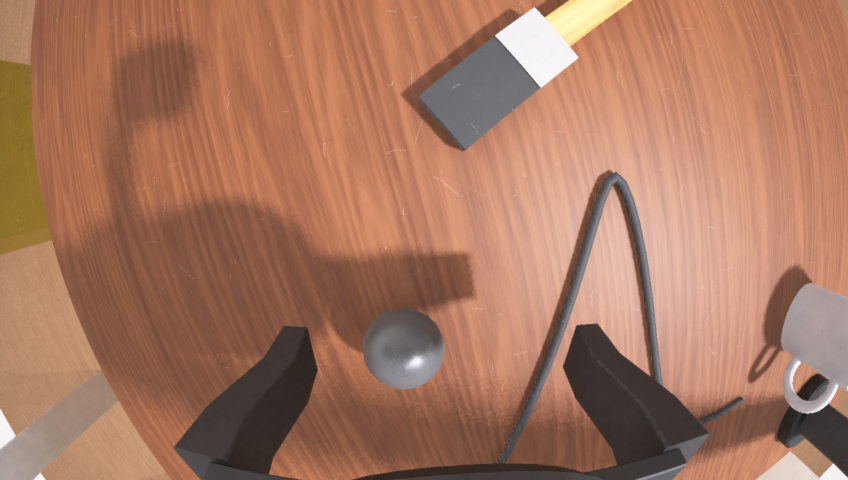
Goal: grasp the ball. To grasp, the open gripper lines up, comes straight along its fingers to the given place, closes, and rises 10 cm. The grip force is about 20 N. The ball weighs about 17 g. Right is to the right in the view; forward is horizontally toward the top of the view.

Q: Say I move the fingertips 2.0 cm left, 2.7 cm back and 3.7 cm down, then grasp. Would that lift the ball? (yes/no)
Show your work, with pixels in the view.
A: Open fingertips: (301, 361) and (495, 364)
Their height above the table: 1.9 cm
Way in: clear.
The fingers overlap it by 1.6 cm from their tips.
Width at the pads: 3.7 cm
Once gripped, the pads press on it about 10° from head-on.
Weight: about 17 g
Center of mass: (403, 348)
The pads can hold that.
Answer: yes

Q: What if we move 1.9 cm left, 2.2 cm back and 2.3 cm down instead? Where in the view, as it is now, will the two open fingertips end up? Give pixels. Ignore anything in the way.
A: (293, 365) and (503, 368)

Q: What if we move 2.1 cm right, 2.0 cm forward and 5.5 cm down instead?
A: (382, 260) and (570, 259)

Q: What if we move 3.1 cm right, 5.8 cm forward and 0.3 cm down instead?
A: (396, 185) and (654, 193)

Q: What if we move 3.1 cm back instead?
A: (323, 415) and (556, 412)
